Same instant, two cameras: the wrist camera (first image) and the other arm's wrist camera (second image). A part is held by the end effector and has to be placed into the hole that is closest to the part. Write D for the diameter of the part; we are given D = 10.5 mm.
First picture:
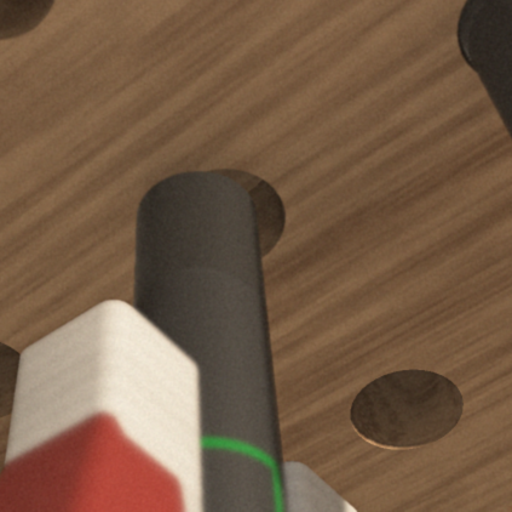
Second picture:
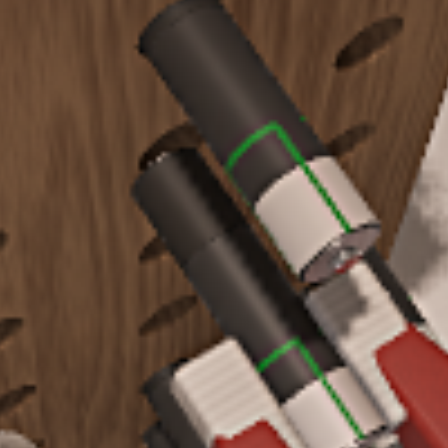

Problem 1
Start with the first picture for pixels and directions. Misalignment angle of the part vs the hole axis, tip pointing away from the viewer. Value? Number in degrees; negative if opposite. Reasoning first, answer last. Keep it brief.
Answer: If it were straight, the part would be seen about 36° from end-on
It's seen about 39° from end-on
Its back end leans 39 - 36 = 3° away from the viewer, so its tip points toward the viewer
=> -3

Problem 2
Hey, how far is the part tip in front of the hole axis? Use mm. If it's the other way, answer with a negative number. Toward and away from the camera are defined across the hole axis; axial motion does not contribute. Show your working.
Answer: The first picture: tip at [196, 216], hole at [222, 221]
The second picture: tip at [163, 170], hole at [175, 146]
Let g be the gap along the axis, d the offset away from the first picture's camera, and s the offset to the right in the first picture
s ≈ -2.3 mm
In the first picture it looks -0.6 mm out along the axis: 0.59 g + 0.81 d + 0.02 s = -0.6
In the second picture it looks 1.7 mm out along the axis: 0.93 g + 0.28 d - 0.25 s = 1.7
Solving: g = 1.8 mm, d = -2.0 mm
=> 2.0

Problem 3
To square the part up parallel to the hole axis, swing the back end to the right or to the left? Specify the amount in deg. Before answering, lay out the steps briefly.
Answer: Tip at [196, 216]
30 mm back along its center line: [206, 502]
If it were straight, that would be at [217, 488]
The difference has a component of 12.5 px to the left
At about 15.33 px/mm, that's 12.5 / 15.33 = 0.8 mm
Its back end leans asin(0.8 / 30) = 2° that way, so its tip points to the right
=> right, 2°

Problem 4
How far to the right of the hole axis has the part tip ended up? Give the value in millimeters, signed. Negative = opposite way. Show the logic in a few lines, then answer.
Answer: Tip at [196, 216], hole at [222, 221]
Gap along the axis ≈ 1.8 mm
Pushed straight in, it lands at [195, 204]
Its miss has a component of 25.5 px to the left
Scale that way ≈ 11.25 px/mm
Offset = 25.5 / 11.25 = 2.3 mm
=> -2.3
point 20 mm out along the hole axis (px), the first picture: [240, 379]
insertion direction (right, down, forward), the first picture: [0.02, -0.55, 0.84]
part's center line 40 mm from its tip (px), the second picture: [336, 425]
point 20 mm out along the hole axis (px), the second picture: [258, 268]
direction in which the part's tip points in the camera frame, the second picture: [-0.52, -0.81, 0.28]
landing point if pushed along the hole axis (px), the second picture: [155, 159]

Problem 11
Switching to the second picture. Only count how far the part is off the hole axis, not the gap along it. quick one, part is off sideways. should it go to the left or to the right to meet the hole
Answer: to the right
